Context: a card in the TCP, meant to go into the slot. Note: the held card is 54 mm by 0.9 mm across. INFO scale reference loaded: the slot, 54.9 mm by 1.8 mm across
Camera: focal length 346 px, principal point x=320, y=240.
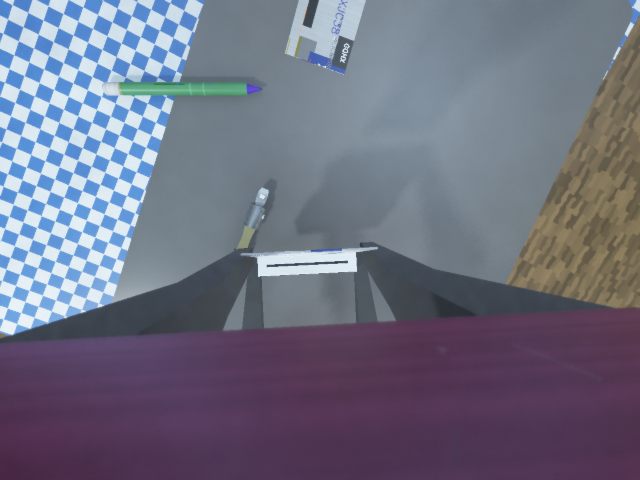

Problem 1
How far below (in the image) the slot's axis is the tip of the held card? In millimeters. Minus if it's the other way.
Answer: -5.8
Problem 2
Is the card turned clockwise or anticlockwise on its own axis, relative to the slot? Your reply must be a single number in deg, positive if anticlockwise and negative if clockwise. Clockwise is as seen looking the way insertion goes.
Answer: 0.0
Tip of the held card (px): x=303, y=255
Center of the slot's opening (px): x=307, y=263
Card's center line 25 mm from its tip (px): x=305, y=254
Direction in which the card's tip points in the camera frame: [-0.08, 0.06, 1.00]
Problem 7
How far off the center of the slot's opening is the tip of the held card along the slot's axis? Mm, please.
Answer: Unclear from nearly end-on: probably 0 to 14 mm. A side view would help.
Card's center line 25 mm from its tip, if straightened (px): x=303, y=254
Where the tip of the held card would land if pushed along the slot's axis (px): x=303, y=255
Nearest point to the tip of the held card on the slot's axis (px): x=307, y=264
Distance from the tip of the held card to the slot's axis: 6.2 mm
